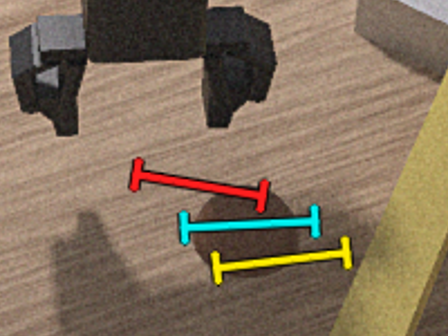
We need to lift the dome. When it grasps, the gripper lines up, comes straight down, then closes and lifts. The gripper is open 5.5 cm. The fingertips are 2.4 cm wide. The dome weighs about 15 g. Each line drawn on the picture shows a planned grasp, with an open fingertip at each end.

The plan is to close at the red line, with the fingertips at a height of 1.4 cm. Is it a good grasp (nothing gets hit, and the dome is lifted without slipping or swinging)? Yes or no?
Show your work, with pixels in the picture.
Open fingertips: (136, 174) and (262, 196)
Way in: a finger hits the dome at (259, 202).
Answer: No
